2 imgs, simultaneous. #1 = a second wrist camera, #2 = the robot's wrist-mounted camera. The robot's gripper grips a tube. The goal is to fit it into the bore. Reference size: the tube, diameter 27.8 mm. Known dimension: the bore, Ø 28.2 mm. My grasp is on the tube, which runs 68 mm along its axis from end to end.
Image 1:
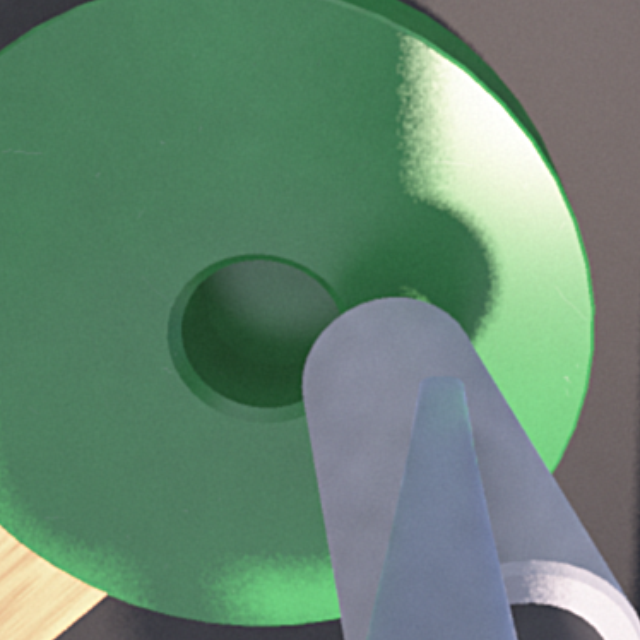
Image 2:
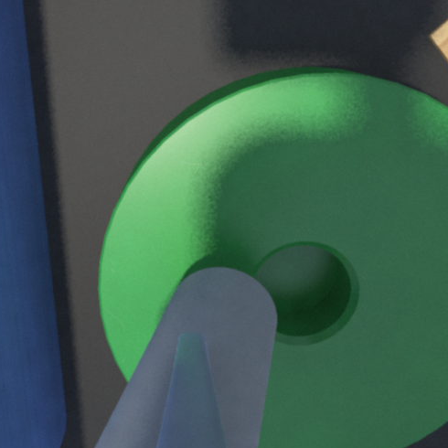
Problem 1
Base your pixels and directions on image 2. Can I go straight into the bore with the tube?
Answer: No. Tilt the tube's rear end 13° right, pivoting on its leading end. Move the tube 2.19 cm right and 0.63 cm away from the camera. Then guide it straight in.
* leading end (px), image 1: (391, 380)
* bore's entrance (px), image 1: (261, 341)
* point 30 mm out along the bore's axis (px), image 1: (223, 437)
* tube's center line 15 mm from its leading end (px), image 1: (408, 425)
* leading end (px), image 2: (222, 316)
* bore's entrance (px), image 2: (302, 295)
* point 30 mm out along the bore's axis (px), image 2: (325, 350)
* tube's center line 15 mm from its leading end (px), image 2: (212, 348)
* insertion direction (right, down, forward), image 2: [0.00, -0.31, 0.95]
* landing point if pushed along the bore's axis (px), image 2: (220, 294)
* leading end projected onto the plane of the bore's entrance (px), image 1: (394, 342)
